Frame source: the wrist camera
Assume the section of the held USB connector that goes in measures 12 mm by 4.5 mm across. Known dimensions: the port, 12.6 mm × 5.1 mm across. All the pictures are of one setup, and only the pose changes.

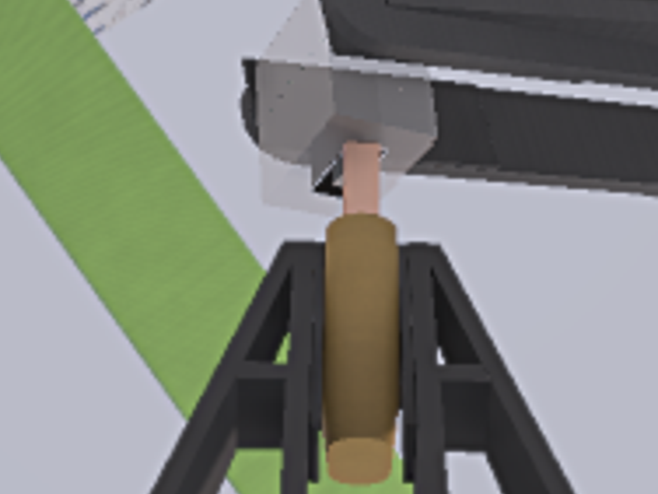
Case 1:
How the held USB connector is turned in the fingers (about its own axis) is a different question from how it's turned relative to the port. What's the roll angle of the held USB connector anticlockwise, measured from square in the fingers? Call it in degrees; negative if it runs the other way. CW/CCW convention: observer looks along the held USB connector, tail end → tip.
0

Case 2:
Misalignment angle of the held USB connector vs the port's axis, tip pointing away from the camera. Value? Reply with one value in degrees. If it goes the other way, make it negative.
0

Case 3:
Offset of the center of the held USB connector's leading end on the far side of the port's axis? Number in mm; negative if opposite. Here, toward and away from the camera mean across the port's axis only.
-1.4

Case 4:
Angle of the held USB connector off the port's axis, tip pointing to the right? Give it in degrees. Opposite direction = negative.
5
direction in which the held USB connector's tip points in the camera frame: [0.01, -0.79, 0.61]

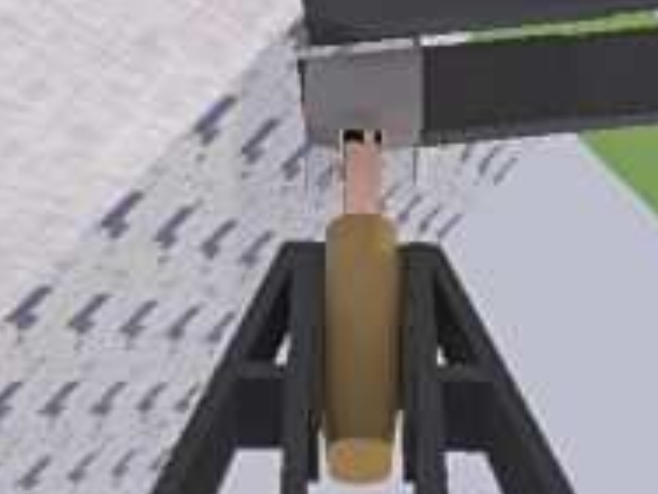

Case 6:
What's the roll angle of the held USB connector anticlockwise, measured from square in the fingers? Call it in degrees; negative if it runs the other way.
0

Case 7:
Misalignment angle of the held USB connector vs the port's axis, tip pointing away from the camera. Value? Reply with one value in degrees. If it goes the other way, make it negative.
0

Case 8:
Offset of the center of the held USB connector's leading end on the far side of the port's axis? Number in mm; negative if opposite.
0.0

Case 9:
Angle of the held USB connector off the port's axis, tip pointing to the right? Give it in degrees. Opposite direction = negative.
0
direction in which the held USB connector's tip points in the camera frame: [0.01, -0.79, 0.61]

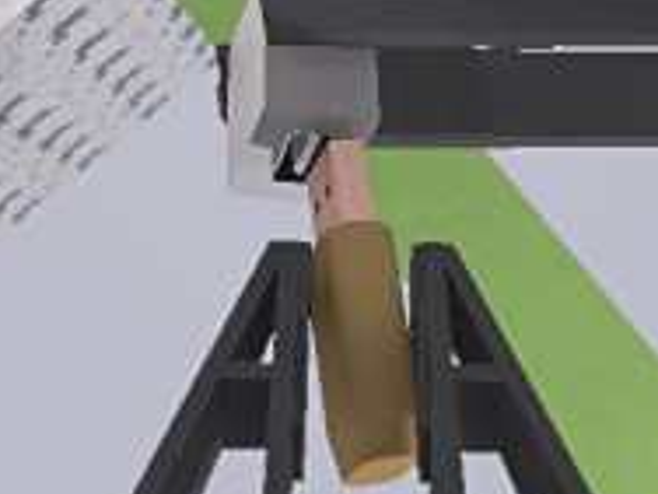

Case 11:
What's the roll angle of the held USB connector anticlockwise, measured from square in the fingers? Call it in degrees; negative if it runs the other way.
-15

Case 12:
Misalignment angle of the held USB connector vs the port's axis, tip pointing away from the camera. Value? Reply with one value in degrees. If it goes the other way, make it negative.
-7

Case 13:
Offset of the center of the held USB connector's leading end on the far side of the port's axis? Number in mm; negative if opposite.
-1.4

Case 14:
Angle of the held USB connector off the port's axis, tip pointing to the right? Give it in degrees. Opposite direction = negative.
-6
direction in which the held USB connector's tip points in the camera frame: [-0.15, -0.87, 0.46]

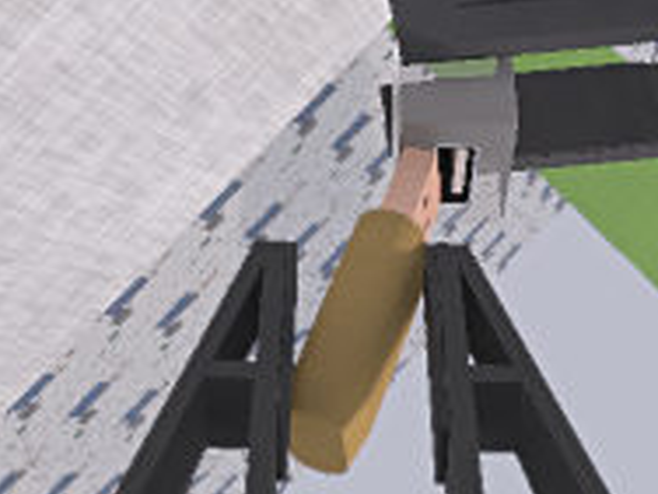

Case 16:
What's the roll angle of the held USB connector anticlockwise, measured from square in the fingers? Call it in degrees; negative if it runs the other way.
5

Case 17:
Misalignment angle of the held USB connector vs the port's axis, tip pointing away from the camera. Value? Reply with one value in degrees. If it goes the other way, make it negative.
2

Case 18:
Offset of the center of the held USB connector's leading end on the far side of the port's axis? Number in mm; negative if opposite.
-1.4

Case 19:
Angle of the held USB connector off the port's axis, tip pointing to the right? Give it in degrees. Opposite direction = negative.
19
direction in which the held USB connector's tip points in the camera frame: [0.33, -0.70, 0.63]

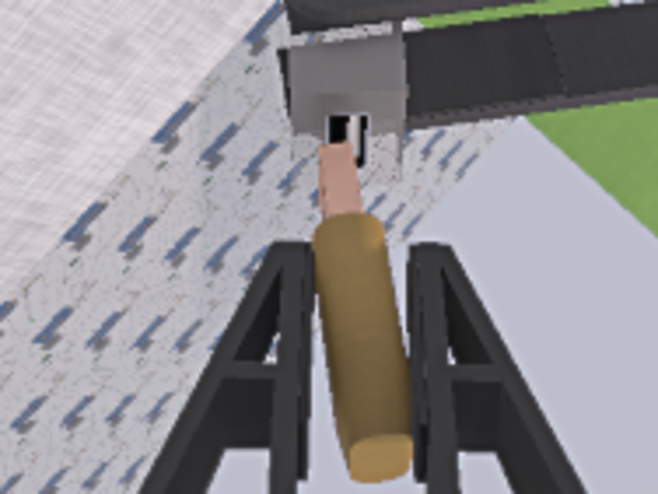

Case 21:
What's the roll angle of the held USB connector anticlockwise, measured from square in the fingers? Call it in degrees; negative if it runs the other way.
0

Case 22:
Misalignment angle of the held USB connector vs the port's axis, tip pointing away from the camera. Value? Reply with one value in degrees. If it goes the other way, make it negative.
0

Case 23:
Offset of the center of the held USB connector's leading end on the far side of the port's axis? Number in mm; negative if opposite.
0.1

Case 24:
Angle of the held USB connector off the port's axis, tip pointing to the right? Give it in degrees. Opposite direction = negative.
-6
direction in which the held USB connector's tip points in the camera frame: [-0.14, -0.78, 0.61]

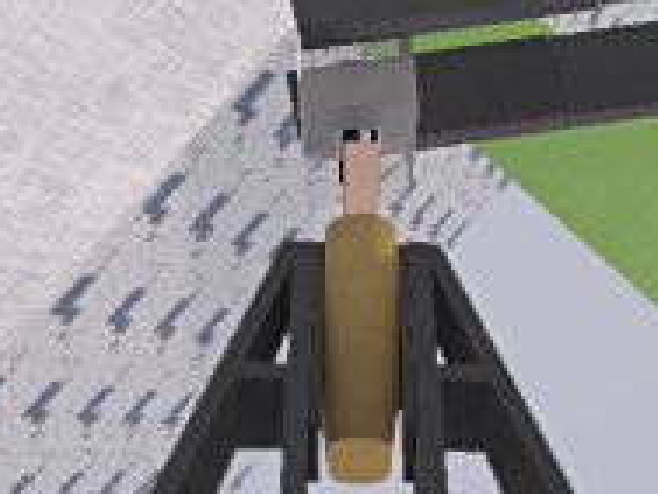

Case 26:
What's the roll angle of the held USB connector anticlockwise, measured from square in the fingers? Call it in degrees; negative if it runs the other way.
0

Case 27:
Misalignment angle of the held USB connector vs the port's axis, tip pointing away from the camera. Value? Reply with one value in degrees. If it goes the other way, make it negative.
-3

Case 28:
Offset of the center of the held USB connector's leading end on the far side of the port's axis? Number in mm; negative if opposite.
-2.4

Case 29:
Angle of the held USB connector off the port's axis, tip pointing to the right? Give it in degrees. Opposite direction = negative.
4
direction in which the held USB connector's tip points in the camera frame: [0.01, -0.79, 0.61]

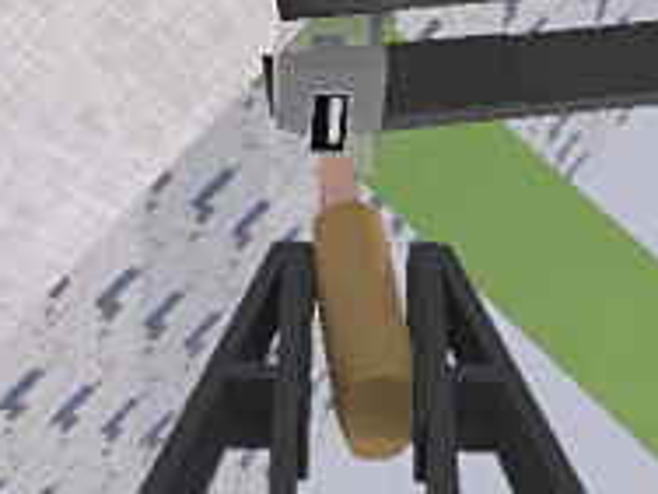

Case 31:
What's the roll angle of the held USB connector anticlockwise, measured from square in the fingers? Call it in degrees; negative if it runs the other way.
1

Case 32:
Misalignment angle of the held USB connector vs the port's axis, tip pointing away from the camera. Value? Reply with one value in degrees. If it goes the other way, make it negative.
11

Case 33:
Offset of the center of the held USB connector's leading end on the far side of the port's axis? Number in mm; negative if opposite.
-4.2

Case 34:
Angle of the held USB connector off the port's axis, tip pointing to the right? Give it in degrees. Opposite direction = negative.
-5
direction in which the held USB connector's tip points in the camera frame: [-0.13, -0.55, 0.82]

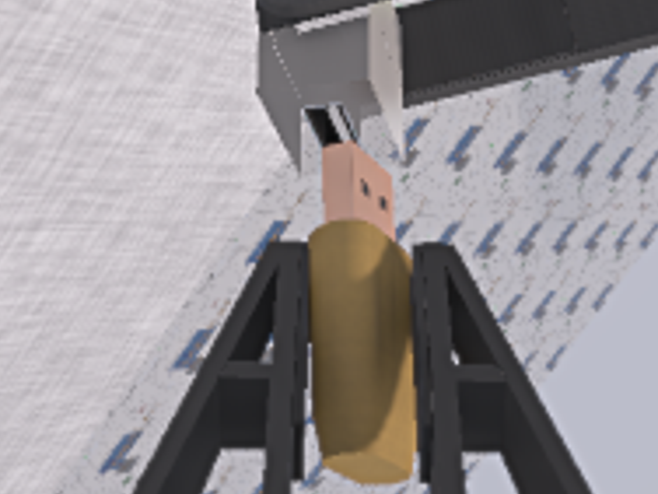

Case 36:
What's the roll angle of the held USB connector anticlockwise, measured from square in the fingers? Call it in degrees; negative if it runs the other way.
29

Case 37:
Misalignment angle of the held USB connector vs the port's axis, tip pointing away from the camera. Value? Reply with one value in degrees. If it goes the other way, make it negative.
-2

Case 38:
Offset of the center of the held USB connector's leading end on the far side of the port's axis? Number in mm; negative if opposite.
-2.2

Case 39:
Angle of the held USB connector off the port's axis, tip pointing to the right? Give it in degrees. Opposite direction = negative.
-1
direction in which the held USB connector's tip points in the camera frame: [-0.03, -0.85, 0.53]
